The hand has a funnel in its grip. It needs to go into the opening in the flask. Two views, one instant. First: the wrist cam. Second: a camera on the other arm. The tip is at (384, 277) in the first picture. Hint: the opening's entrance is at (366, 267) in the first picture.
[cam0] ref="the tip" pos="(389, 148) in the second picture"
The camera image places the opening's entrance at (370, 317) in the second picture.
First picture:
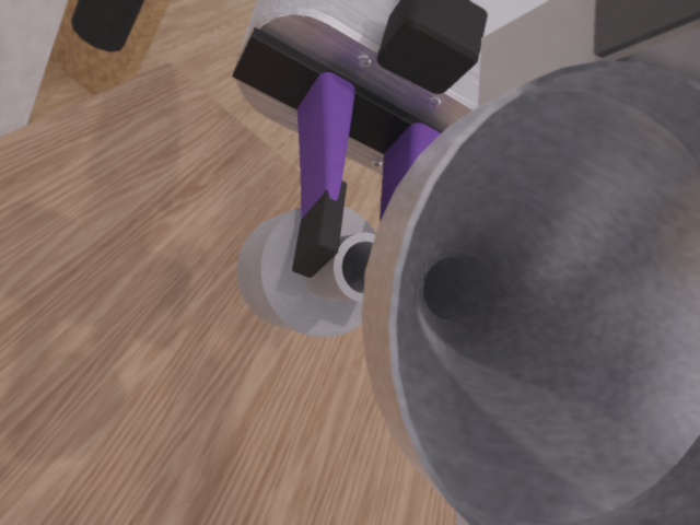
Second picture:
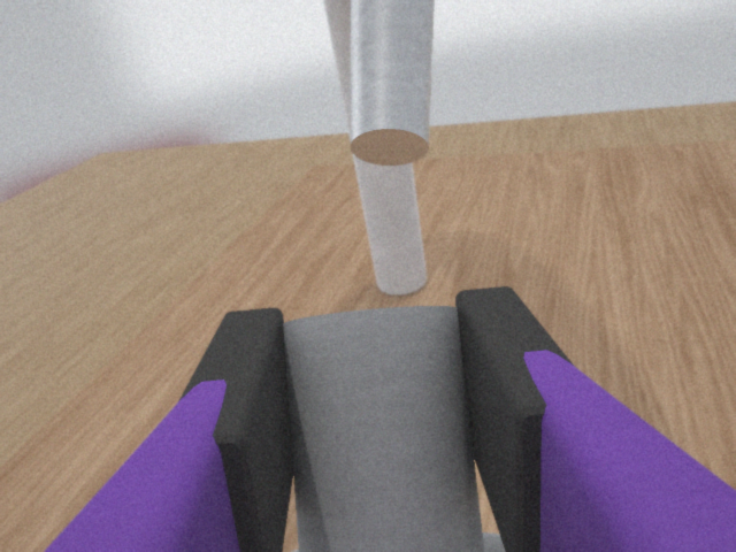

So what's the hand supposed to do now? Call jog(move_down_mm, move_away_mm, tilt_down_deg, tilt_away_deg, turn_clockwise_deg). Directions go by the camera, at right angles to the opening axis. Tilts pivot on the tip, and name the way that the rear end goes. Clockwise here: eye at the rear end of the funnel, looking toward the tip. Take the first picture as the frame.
jog(-3.1, 6.9, -3, 9, 0)
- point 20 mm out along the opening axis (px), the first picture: (395, 266)
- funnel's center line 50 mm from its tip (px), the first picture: (469, 291)
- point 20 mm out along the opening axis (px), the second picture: (357, 175)
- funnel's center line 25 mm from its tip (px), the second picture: (392, 8)
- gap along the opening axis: 25.5 mm
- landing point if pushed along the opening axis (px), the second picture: (406, 316)
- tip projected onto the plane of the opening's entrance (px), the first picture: (347, 277)
